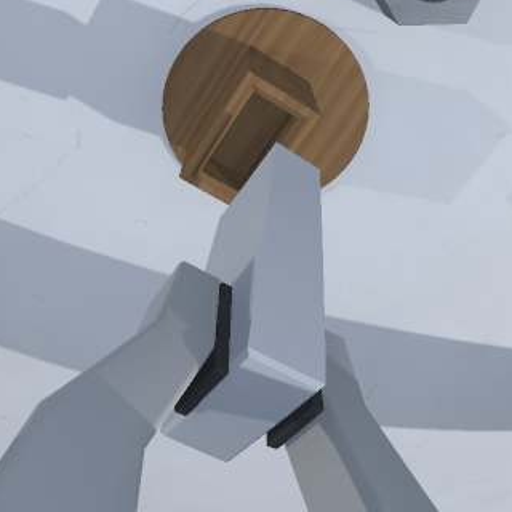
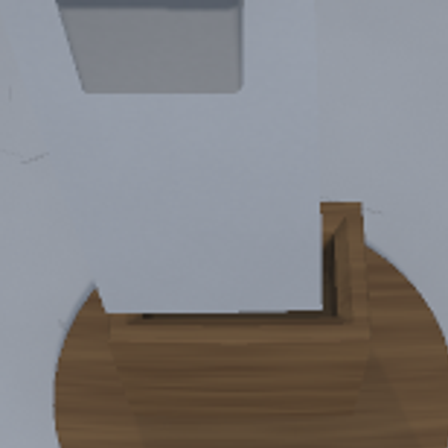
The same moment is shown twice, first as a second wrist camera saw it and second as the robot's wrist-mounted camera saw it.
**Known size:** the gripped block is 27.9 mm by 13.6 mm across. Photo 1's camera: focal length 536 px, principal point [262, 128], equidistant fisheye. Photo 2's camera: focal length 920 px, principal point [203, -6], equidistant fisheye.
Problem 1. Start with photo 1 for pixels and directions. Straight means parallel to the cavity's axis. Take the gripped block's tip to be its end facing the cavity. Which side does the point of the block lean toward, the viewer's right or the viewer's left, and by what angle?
The viewer's right, 6°
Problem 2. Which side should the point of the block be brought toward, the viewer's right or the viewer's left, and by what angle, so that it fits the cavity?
The viewer's left, 6°
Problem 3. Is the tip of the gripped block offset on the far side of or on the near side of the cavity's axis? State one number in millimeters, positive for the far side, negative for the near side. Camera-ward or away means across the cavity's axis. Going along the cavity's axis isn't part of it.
7
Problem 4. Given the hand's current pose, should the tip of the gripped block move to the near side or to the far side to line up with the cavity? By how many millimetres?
7 mm to the near side
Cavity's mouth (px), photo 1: [248, 147]
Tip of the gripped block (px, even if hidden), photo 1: [268, 193]
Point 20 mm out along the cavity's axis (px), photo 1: [247, 179]
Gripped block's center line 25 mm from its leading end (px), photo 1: [260, 245]
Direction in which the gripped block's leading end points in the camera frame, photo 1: [0.08, -0.37, 0.93]
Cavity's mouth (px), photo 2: [240, 269]
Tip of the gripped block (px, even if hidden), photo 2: [215, 272]
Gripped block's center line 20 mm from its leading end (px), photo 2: [198, 180]
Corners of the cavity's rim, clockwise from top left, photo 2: [146, 227], [334, 225], [339, 312], [140, 312]
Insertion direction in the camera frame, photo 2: [0.05, 0.71, 0.70]
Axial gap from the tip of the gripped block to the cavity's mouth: 14 mm
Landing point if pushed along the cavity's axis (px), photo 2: [219, 318]
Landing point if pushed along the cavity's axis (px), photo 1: [267, 169]
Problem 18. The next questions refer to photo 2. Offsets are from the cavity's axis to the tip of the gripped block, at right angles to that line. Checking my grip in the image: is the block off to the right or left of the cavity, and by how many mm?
Left, 3 mm
